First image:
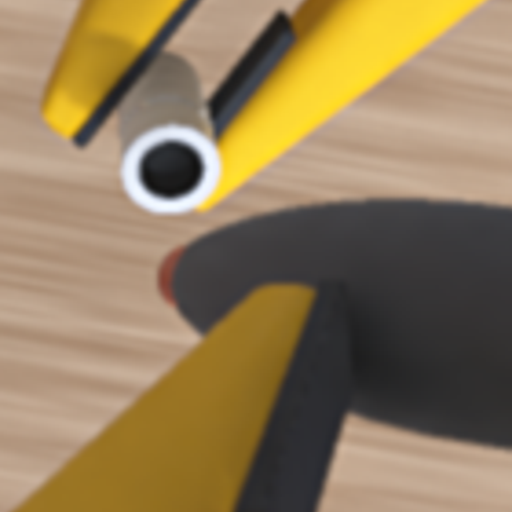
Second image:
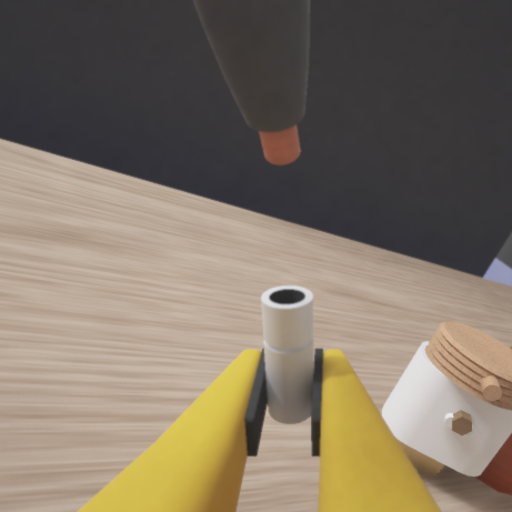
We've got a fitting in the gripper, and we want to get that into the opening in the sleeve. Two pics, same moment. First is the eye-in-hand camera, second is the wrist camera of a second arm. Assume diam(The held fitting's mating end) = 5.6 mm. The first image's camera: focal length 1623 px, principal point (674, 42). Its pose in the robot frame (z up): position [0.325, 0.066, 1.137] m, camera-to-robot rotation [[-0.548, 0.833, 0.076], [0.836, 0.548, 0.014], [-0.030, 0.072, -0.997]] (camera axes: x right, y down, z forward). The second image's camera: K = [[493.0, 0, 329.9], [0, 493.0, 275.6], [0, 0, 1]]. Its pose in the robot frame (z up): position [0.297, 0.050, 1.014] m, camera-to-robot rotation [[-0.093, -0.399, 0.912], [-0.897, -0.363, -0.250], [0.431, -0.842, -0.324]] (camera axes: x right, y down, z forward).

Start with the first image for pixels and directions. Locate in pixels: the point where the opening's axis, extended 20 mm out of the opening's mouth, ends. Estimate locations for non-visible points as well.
(184, 254)

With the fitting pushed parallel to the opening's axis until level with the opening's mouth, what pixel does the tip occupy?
(170, 168)

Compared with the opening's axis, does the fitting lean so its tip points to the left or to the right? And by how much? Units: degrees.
22° left

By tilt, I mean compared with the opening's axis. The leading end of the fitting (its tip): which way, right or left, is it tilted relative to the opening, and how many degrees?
Left, 22°

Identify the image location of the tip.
(187, 276)

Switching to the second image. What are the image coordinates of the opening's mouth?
(287, 296)

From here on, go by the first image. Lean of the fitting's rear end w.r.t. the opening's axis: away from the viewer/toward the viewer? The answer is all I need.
Toward

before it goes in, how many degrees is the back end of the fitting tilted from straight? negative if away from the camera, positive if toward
+17°

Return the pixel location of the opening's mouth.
(171, 170)

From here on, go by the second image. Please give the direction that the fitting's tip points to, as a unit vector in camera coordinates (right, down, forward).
[0.08, 0.63, 0.77]

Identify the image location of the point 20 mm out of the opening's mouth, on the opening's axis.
(282, 185)

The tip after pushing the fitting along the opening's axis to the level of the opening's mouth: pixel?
(288, 296)

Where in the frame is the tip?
(282, 153)

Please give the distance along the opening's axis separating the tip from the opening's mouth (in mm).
25.0

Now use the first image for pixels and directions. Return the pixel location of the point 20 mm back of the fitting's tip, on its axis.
(294, 293)

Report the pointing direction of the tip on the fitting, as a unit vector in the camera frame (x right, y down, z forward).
[-0.64, 0.05, 0.77]
